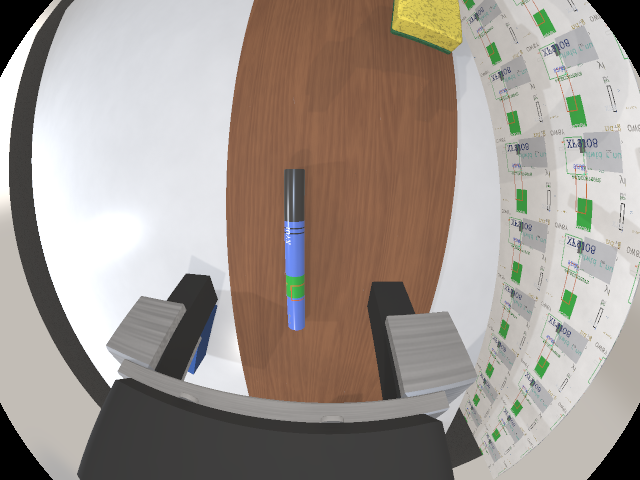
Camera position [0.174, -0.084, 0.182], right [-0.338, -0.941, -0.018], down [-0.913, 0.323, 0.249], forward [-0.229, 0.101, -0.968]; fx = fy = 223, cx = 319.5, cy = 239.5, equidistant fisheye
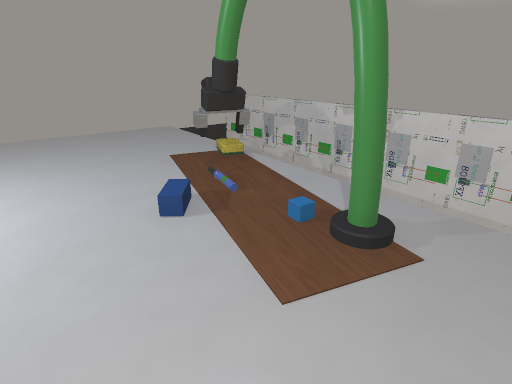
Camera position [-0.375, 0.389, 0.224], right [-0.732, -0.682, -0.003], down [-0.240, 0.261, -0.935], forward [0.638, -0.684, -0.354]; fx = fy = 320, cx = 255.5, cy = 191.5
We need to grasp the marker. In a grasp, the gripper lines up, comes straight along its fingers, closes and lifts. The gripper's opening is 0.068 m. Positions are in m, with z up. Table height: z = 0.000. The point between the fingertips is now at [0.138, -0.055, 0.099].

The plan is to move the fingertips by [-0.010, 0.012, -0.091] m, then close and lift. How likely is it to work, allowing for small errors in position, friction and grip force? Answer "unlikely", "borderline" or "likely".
likely

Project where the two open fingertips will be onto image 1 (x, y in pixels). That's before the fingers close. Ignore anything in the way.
[256, 253] and [337, 255]

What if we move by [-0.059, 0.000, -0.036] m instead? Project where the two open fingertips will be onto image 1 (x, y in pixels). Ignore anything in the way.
[280, 336] and [380, 337]

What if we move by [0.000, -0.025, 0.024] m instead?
[243, 300] and [450, 300]

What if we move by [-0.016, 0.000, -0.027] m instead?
[247, 289] and [367, 293]

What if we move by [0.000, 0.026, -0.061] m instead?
[223, 259] and [316, 262]
